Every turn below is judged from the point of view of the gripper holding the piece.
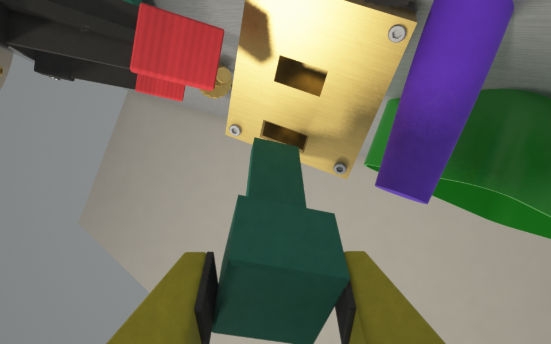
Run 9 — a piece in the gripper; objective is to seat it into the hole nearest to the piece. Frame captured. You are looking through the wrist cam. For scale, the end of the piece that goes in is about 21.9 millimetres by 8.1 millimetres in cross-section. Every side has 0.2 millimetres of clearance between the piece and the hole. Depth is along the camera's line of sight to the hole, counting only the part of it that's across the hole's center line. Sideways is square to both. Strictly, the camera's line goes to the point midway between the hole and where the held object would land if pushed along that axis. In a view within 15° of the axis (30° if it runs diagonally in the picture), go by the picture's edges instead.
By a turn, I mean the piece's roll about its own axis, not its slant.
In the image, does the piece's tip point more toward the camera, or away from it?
away

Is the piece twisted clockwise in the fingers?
yes

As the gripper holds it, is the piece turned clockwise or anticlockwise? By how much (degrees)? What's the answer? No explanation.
14° clockwise
